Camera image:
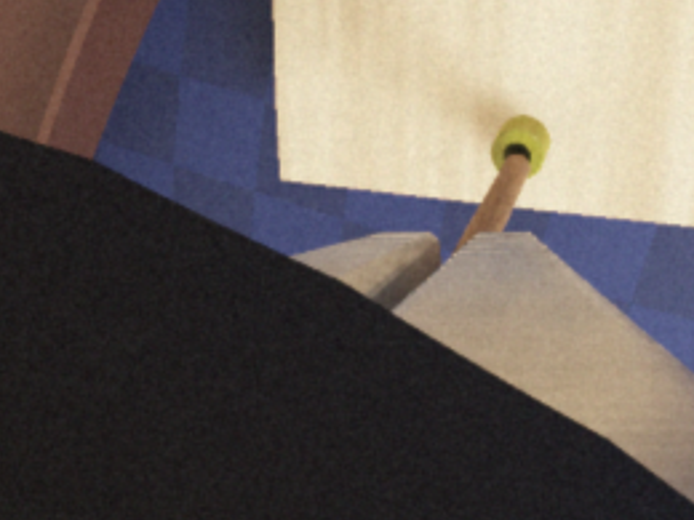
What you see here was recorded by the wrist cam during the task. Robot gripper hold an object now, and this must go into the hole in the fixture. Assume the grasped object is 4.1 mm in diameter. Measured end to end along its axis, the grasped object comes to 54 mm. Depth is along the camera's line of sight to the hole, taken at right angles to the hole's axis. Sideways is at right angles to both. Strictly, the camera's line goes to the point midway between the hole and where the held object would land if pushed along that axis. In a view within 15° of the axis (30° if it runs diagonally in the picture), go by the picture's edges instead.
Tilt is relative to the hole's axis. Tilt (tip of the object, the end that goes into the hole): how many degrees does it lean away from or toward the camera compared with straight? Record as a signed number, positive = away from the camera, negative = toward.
2°
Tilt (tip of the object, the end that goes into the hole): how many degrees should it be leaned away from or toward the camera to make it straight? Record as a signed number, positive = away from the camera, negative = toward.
-2°
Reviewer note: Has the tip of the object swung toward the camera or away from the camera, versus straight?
The tip has swung 2° away from the camera.
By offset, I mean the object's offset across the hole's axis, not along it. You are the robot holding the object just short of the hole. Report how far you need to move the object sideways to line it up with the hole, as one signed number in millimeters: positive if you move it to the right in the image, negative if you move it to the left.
-1 mm
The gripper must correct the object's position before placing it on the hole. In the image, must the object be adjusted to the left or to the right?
To the left
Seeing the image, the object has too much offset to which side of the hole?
The right
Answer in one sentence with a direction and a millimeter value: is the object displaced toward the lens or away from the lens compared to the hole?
It is displaced 1 mm away from the lens.
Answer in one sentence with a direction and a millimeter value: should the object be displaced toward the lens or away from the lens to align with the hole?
It should be displaced 1 mm toward the lens.
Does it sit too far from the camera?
Yes.
